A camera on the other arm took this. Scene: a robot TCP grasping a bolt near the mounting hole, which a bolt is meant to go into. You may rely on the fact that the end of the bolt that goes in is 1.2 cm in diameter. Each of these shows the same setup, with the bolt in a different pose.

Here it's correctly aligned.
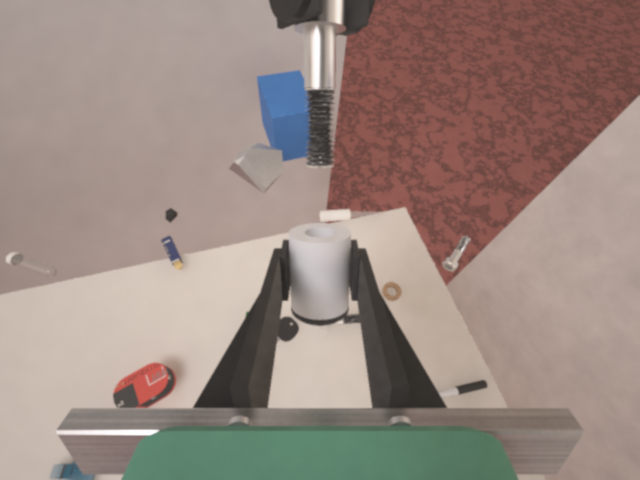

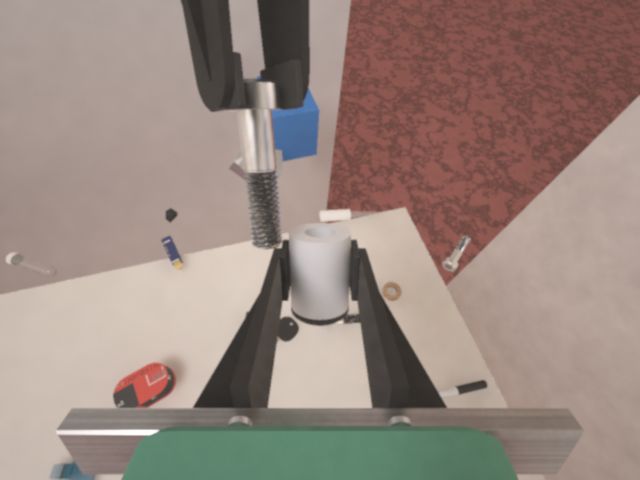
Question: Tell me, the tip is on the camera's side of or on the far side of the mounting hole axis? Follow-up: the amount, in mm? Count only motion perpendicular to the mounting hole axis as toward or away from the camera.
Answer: camera's side, 14.1 mm

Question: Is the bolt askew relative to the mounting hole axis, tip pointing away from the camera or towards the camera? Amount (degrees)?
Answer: towards, 1°

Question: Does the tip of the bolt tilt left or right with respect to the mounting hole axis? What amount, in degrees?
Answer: right, 2°

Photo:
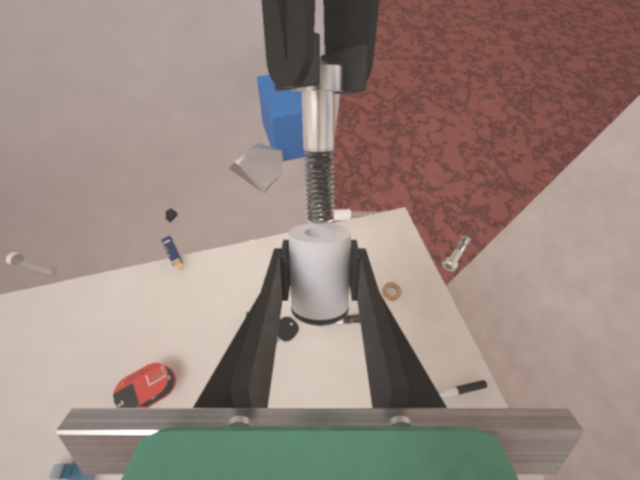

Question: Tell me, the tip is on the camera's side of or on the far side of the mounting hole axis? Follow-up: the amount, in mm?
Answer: camera's side, 5.1 mm

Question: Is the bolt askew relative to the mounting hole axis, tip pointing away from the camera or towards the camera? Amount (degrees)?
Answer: away, 2°

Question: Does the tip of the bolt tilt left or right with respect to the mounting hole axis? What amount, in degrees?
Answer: right, 1°

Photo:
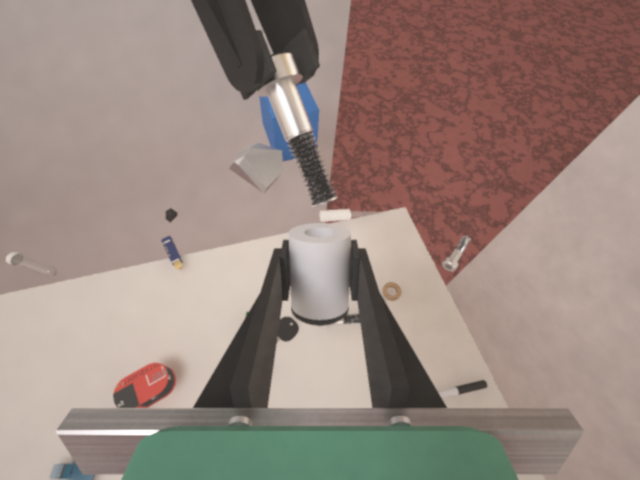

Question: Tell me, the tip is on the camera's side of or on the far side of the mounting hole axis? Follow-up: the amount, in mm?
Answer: camera's side, 1.8 mm

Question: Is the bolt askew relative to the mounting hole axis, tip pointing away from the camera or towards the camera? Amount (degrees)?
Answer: towards, 8°

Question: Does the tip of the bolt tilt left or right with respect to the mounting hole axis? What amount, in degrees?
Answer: right, 21°

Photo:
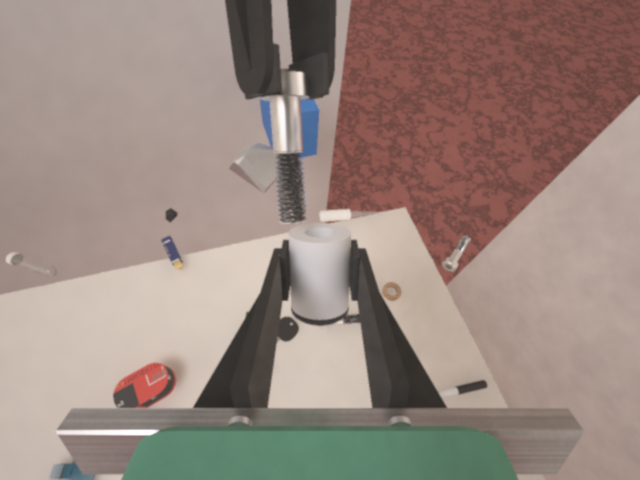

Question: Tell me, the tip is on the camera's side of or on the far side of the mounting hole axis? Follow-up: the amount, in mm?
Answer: camera's side, 1.0 mm

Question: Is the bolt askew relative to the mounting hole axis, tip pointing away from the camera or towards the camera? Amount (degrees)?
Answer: towards, 3°

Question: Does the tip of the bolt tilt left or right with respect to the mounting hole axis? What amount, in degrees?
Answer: right, 2°

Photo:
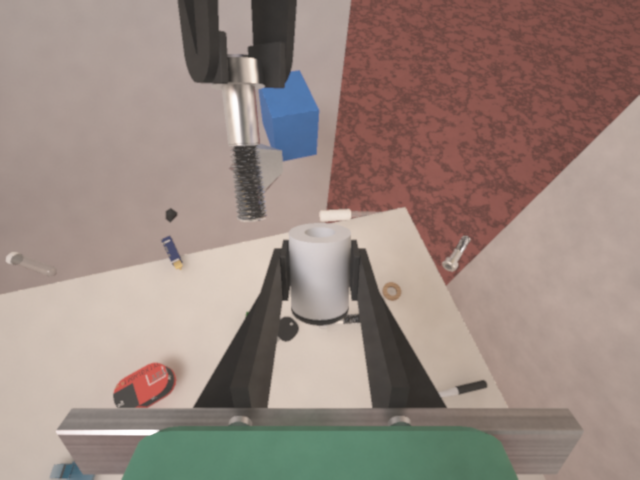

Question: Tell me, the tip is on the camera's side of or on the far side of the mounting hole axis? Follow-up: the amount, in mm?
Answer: camera's side, 5.6 mm

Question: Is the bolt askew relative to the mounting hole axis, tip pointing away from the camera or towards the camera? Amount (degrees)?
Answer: towards, 3°

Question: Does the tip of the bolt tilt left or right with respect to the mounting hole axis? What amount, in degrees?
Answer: right, 2°

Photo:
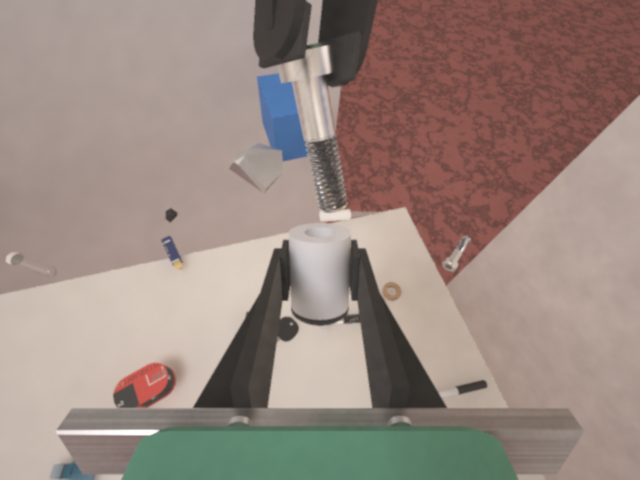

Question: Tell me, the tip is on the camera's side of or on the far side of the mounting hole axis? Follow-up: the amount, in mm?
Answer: camera's side, 5.0 mm

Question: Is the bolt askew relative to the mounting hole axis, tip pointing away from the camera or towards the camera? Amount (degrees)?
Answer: away, 10°

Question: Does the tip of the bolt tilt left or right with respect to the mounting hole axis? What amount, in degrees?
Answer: right, 11°

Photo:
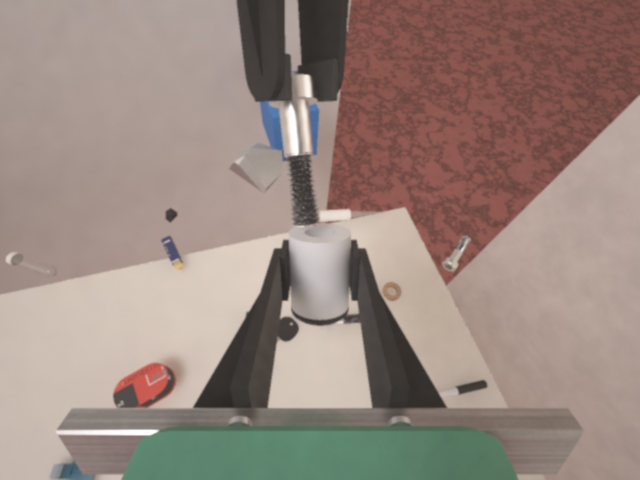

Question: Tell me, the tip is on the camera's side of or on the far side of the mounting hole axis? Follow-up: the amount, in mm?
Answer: camera's side, 4.3 mm

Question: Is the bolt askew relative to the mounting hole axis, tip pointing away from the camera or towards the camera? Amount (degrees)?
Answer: towards, 9°

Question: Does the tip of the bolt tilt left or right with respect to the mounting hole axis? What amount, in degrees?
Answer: right, 5°
